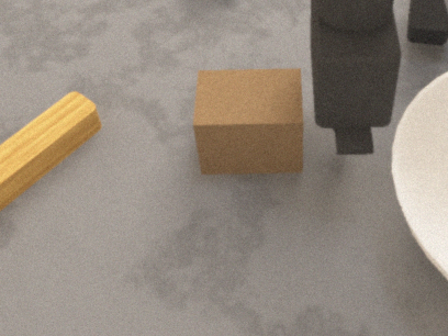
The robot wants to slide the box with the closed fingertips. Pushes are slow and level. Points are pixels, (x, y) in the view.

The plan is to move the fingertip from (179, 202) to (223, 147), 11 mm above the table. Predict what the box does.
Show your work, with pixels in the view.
In the view, it goes mostly up.
The center of mass is at (250, 121). Projected to the push's height, it's at (251, 136).
The push's line passes left of the center of mass.
Pushing up, left of the center of mass, turns it clockwise.
Answer: It slides, and turns clockwise by about 45° (seen from above).
